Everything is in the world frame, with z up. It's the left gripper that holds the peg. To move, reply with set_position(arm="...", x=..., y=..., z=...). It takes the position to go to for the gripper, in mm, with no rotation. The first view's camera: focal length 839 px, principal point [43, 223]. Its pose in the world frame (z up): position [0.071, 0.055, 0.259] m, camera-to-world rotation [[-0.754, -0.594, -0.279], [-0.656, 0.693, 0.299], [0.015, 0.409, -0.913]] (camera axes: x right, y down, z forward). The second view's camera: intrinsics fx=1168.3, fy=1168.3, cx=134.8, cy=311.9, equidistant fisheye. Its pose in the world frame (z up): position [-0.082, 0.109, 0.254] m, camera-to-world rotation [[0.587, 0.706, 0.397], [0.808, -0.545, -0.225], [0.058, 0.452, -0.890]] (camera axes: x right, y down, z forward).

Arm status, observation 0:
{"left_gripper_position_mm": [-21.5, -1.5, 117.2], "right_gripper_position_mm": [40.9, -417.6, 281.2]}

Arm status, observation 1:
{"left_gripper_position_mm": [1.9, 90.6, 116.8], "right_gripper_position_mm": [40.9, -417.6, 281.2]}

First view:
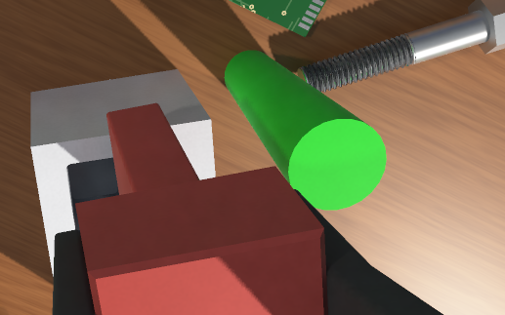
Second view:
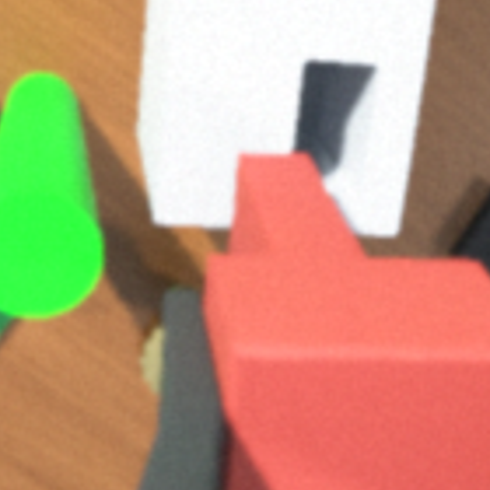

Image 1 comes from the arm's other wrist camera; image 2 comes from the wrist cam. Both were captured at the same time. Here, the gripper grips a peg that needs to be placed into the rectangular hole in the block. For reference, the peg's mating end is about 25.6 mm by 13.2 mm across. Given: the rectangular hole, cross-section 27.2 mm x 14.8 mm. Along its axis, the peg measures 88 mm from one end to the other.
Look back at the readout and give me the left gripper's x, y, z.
[1.9, 90.6, 116.8]
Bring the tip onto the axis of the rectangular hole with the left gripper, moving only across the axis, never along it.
set_position(arm="left", x=-2.5, y=109.4, z=116.8)
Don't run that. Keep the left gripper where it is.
set_position(arm="left", x=1.9, y=90.6, z=116.8)
